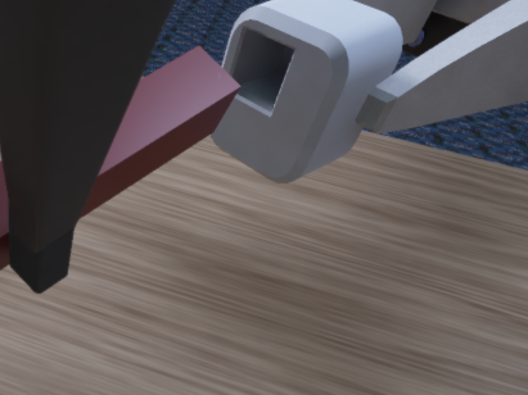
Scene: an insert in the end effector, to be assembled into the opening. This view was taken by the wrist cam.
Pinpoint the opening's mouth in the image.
(257, 71)
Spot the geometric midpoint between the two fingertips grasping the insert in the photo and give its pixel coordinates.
(1, 231)
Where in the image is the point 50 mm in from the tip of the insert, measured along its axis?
(17, 207)
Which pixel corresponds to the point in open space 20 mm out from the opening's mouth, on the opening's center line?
(187, 99)
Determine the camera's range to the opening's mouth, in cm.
14.0 cm
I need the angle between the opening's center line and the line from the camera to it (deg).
40°
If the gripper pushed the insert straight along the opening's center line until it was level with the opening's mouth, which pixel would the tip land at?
(249, 73)
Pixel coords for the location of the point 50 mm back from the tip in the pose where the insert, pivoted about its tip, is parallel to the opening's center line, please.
(2, 170)
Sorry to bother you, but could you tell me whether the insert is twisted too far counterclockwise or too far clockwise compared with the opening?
Clockwise
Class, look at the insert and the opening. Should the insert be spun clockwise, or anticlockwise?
anticlockwise
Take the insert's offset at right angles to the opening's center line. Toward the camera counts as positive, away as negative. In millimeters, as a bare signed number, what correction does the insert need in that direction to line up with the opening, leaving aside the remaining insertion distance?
2
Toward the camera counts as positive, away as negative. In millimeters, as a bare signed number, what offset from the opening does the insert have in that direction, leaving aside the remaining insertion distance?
-2
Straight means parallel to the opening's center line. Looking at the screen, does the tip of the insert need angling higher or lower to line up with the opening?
Lower
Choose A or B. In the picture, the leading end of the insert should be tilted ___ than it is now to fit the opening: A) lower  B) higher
A
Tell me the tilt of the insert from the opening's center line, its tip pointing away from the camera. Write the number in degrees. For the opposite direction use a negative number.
0
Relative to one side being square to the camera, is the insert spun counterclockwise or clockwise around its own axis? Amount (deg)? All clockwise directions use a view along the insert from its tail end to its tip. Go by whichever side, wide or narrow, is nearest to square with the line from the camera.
Counterclockwise, 27°
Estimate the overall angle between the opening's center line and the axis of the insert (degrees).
8°
